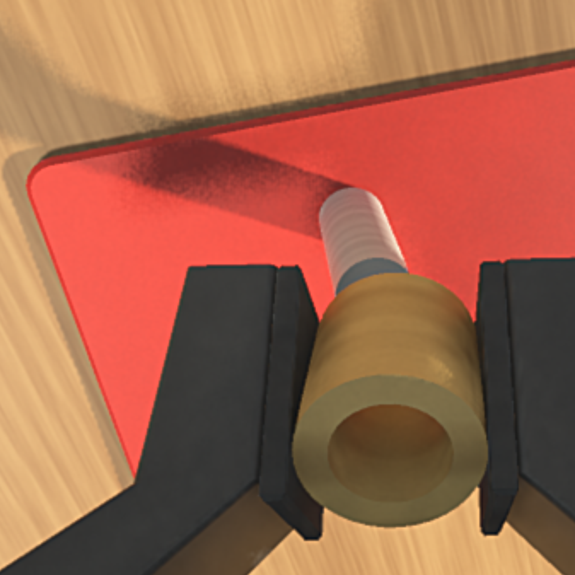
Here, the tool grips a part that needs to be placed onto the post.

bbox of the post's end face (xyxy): [335, 257, 413, 328]
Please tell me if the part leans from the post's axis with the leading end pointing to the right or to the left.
right
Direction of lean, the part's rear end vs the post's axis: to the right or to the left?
left
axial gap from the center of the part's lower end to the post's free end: 12 mm
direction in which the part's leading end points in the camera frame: [-0.02, -0.43, 0.90]
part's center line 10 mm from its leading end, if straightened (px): (414, 392)
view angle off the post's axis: 28 deg
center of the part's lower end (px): (397, 341)
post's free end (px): (375, 293)
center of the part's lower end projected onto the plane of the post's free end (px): (381, 291)
